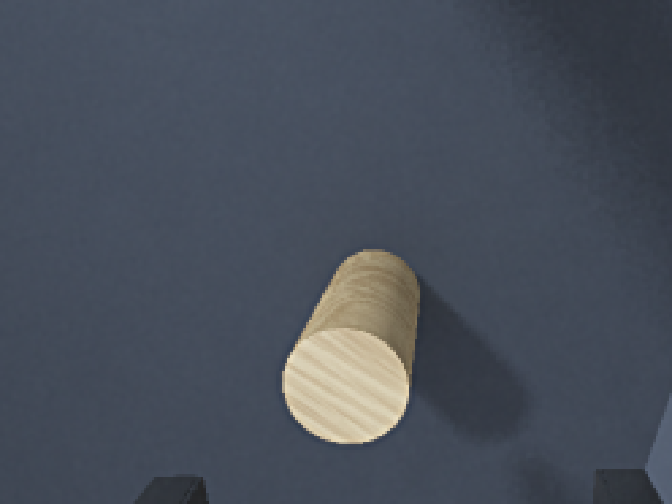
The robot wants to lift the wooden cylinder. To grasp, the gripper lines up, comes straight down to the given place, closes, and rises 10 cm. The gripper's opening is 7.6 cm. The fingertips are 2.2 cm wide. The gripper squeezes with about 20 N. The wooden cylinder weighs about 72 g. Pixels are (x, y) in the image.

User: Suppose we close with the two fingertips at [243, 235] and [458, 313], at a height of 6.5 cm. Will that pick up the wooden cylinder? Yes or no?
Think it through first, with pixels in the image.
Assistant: Way in: clear.
The fingers overlap it by 3.9 cm from their tips.
They only catch its edge, so the first finger pushes it aside.
Answer: No
